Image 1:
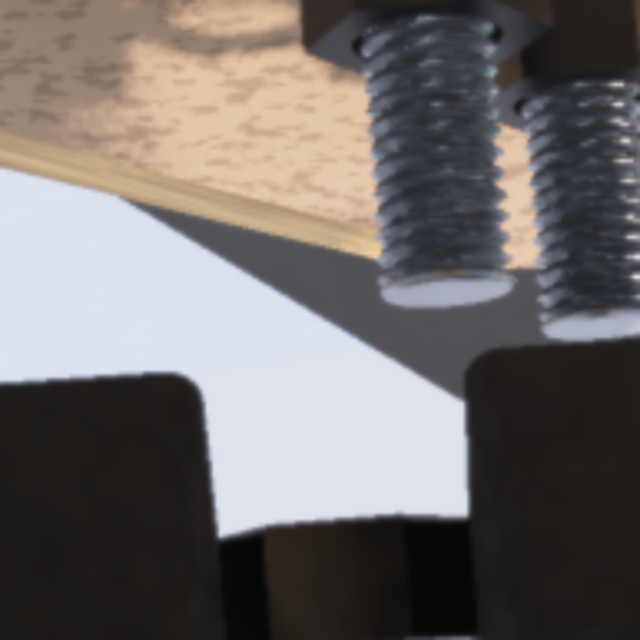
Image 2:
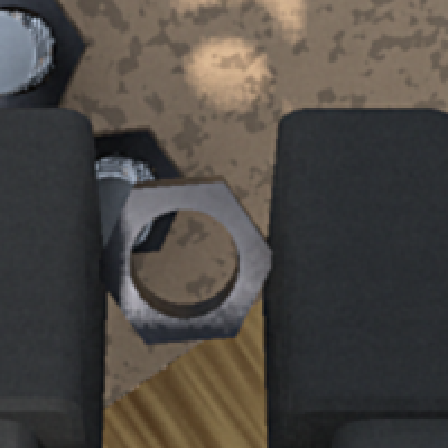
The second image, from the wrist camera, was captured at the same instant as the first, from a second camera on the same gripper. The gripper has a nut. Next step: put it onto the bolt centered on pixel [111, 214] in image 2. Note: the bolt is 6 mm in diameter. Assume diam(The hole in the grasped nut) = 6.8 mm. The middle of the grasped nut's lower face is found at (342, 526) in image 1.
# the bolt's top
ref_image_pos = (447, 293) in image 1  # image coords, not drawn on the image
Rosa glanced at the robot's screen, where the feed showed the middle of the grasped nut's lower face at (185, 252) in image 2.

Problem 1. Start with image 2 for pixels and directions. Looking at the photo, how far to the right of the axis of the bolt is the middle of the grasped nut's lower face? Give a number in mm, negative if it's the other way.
5
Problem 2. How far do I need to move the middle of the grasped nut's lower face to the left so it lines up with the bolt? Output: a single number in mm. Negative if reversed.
5
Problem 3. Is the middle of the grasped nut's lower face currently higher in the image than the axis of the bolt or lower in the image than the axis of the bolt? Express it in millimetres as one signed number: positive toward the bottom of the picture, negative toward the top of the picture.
1
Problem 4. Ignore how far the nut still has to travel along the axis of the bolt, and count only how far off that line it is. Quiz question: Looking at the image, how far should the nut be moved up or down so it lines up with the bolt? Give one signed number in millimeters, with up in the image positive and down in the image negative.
+1 mm
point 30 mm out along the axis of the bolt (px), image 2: (80, 293)
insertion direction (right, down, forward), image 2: [0.00, -0.20, 0.98]
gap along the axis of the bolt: 10 mm
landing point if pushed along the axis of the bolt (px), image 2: (185, 230)
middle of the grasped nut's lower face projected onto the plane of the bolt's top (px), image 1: (326, 297)
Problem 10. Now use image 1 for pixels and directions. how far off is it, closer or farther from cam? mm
closer, 1 mm
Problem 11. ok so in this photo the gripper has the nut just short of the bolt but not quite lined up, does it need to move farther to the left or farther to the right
farther to the right
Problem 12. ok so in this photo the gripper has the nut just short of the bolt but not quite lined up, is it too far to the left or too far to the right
too far to the left
